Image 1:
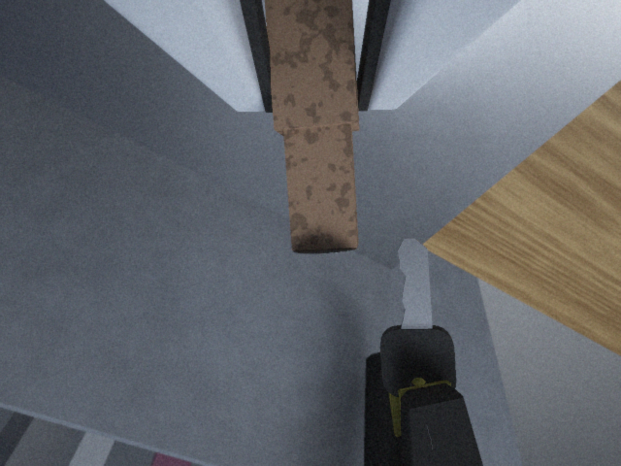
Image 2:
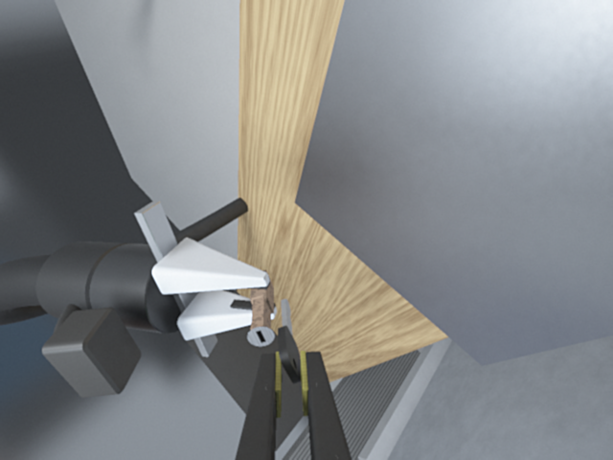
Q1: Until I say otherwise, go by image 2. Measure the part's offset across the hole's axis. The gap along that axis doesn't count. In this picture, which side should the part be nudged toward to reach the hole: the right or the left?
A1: It should be nudged toward the left.

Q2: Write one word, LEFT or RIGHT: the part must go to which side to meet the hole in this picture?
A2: LEFT

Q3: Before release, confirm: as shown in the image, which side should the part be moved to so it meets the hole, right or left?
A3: Left

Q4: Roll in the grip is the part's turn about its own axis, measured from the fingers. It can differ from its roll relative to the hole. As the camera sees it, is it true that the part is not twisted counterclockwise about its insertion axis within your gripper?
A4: No

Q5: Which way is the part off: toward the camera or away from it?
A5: Toward the camera, 23.9 mm.

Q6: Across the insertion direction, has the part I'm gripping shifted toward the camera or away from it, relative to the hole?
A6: It has shifted toward the camera.
